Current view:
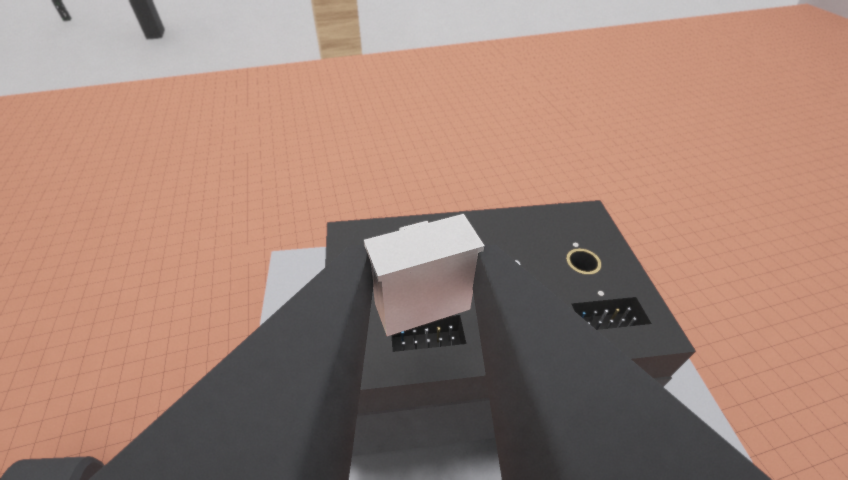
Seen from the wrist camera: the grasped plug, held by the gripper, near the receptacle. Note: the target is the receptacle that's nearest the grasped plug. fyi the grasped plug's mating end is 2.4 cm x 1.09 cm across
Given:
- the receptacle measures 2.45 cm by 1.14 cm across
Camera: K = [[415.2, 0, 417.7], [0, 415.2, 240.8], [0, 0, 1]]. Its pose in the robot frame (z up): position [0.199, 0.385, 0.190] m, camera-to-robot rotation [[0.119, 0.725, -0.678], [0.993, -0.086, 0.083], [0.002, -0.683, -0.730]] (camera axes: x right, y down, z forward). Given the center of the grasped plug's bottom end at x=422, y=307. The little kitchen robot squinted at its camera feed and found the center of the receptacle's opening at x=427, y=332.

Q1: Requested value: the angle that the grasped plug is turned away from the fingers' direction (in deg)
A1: 72

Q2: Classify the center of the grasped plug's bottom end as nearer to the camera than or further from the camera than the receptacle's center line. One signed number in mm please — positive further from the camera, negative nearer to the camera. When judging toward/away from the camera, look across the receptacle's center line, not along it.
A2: -7.9

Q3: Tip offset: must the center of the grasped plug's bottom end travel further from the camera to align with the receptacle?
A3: Yes

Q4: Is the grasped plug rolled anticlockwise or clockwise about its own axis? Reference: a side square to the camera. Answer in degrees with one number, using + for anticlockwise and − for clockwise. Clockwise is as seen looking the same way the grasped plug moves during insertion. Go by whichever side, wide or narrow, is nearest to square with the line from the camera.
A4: 22

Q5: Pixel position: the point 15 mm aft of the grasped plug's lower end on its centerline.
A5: x=423, y=273

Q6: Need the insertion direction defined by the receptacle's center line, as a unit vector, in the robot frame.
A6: [0.00, 0.00, -1.00]

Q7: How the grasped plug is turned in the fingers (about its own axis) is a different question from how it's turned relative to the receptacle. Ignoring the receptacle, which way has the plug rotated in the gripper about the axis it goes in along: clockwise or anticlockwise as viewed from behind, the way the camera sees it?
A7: anticlockwise

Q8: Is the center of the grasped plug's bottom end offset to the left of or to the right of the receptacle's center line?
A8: Left

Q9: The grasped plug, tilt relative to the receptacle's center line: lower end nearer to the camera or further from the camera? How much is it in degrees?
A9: 0°

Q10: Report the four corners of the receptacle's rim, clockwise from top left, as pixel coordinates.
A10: x=390, y=321, x=460, y=314, x=466, y=343, x=392, y=351

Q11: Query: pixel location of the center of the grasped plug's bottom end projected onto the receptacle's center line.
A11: x=429, y=284

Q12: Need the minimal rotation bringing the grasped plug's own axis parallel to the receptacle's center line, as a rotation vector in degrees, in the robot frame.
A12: [0, 0, 0]

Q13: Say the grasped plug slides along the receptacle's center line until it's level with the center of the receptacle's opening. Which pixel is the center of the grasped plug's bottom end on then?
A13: x=421, y=354

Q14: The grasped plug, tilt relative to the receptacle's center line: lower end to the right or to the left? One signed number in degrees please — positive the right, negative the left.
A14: 0

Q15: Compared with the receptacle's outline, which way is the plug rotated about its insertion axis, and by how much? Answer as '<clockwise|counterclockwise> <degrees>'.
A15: counterclockwise 14

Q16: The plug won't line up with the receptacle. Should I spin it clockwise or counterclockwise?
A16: Spin it 14° clockwise.

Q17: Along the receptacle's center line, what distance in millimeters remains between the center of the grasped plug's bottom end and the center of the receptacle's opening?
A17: 26.8 mm

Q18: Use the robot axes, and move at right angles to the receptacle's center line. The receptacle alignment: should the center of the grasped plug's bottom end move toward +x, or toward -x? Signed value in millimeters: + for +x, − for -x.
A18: -7.5

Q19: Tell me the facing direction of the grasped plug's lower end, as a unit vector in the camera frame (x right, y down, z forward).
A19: [-0.01, 0.68, 0.73]
